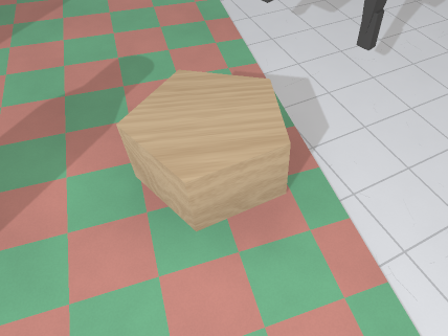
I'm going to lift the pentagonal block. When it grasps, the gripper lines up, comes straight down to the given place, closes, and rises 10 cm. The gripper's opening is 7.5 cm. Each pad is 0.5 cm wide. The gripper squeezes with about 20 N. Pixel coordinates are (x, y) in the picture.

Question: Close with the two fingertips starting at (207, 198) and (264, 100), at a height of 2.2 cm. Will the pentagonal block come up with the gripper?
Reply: No.
